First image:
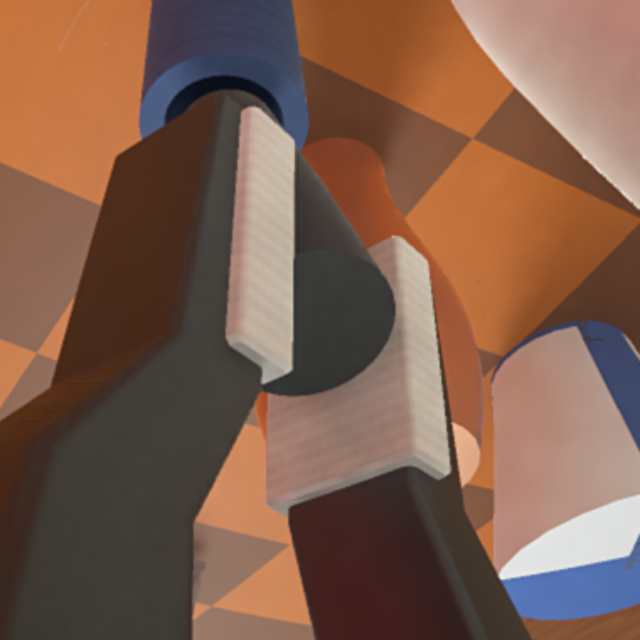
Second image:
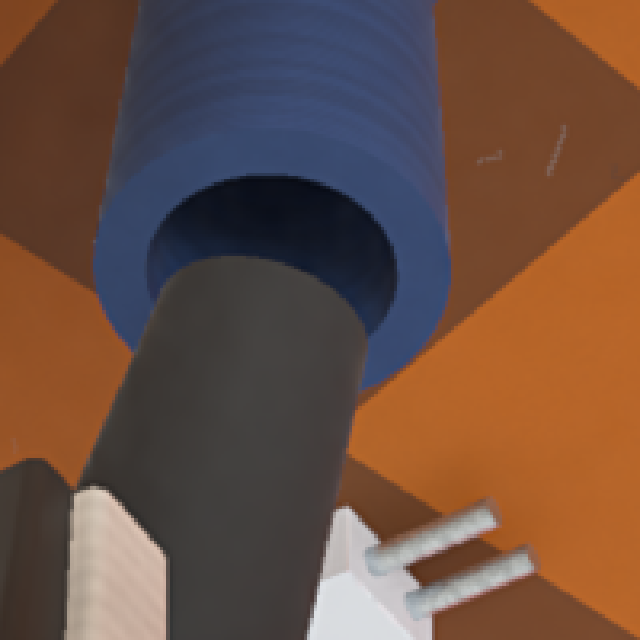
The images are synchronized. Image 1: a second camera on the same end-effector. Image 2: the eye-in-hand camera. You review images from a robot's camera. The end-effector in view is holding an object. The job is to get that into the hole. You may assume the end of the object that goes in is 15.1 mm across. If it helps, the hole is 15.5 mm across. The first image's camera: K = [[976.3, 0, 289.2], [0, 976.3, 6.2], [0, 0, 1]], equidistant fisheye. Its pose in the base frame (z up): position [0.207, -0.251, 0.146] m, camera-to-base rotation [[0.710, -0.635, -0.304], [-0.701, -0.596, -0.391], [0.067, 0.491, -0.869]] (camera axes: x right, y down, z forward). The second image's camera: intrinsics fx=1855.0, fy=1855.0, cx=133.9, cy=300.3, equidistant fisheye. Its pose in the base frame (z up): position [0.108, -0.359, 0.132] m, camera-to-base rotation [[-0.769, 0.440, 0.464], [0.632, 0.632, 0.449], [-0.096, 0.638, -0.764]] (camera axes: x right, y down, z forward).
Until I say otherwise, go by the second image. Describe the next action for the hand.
Swing the object's rear end 10.9 degrees right and 11.4 degrees to the near side, pivoting on its tip. Move the object 0.9 mm to the near side. Then push it straight in.

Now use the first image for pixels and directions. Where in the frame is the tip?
[226, 137]

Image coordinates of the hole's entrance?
[223, 125]

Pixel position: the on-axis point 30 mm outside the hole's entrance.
[227, 293]

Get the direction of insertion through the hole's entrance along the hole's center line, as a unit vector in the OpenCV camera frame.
[-0.07, -0.49, 0.87]

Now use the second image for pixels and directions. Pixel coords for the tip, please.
[262, 329]

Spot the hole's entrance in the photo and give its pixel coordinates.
[271, 276]

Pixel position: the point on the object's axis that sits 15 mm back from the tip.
[196, 535]

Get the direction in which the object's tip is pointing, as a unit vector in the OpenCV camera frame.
[0.28, -0.75, 0.60]

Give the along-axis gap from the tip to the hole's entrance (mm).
3.9 mm

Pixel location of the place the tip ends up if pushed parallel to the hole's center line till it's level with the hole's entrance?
[265, 287]

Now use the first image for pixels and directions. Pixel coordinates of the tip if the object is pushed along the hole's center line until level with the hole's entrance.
[225, 119]
